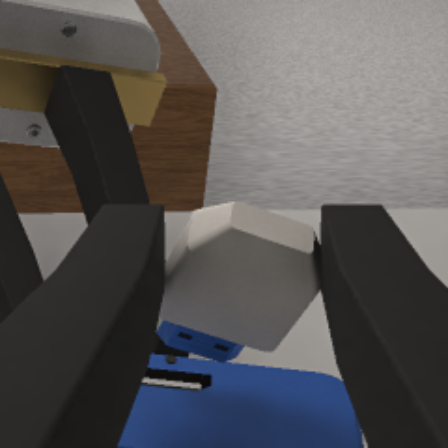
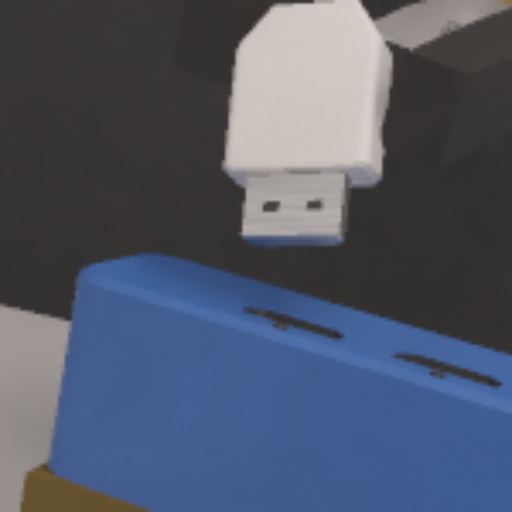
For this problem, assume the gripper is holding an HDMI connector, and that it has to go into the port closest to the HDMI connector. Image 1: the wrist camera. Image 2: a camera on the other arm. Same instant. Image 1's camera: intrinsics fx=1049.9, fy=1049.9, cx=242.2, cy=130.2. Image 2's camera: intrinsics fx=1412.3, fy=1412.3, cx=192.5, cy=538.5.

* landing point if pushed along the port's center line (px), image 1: (190, 393)
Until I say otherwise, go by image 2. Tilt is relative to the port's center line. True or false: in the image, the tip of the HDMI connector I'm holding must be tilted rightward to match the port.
False
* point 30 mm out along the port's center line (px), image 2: (345, 97)
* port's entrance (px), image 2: (295, 322)
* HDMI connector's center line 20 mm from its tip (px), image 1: (240, 276)
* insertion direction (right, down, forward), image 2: [-0.19, 0.91, 0.38]
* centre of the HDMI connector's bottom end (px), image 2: (294, 241)
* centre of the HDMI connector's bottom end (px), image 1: (196, 343)
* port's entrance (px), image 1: (168, 379)
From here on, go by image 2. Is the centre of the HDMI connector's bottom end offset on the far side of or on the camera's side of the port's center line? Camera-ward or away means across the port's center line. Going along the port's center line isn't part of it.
far side
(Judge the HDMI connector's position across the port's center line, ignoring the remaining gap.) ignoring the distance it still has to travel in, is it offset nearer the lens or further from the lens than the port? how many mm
further from the lens, 4.5 mm
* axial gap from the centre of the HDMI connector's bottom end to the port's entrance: 9.9 mm
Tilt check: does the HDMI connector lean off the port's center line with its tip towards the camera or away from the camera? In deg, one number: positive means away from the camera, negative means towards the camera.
-27.0
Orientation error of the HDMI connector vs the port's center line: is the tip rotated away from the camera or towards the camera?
towards
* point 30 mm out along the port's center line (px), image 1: (186, 221)
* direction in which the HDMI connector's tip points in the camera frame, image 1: [-0.36, 0.64, 0.68]
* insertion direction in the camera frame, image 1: [-0.12, 0.92, 0.37]
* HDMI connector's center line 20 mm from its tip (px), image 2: (309, 101)
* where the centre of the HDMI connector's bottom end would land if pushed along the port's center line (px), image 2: (279, 311)
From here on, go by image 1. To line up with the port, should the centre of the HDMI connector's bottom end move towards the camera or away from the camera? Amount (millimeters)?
3.3 mm away
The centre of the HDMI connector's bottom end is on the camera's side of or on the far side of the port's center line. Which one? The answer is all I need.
camera's side
